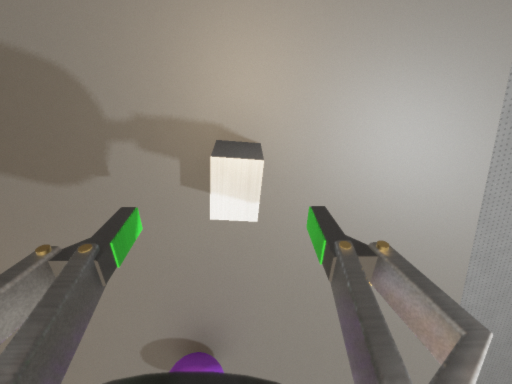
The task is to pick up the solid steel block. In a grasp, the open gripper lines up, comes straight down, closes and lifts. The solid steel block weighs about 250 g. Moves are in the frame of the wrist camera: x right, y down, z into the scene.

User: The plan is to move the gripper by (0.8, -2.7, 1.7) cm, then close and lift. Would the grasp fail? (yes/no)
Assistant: no

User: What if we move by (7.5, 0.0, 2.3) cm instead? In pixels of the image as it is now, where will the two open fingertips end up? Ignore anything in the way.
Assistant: (283, 214) and (422, 213)
